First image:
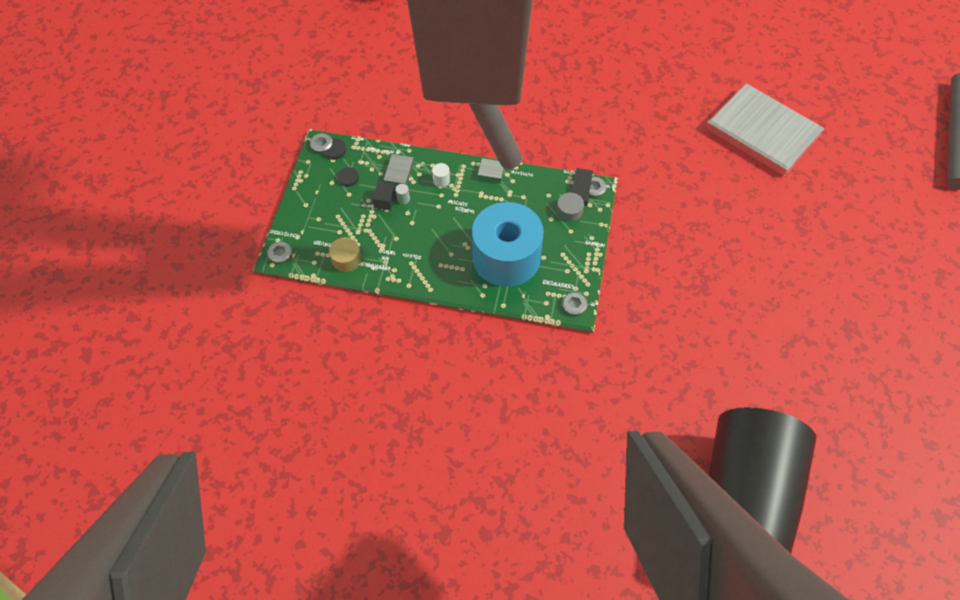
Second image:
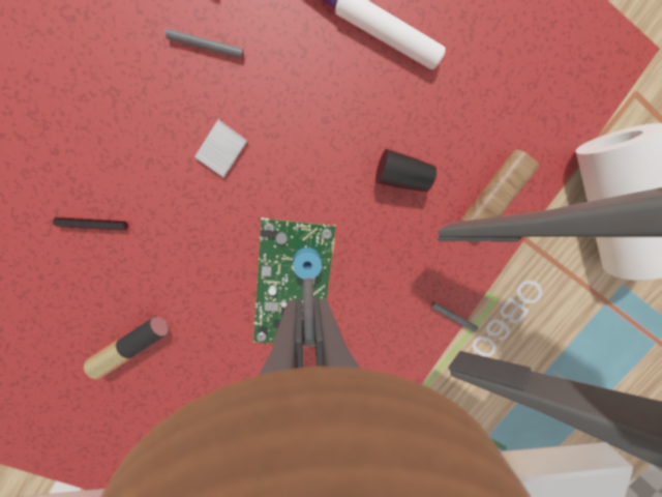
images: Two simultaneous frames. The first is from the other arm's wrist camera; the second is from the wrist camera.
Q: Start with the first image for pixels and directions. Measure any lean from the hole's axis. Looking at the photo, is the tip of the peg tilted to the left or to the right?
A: To the right.

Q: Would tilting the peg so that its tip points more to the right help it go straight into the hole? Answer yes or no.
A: no

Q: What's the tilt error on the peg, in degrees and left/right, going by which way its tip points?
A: 20.5° right
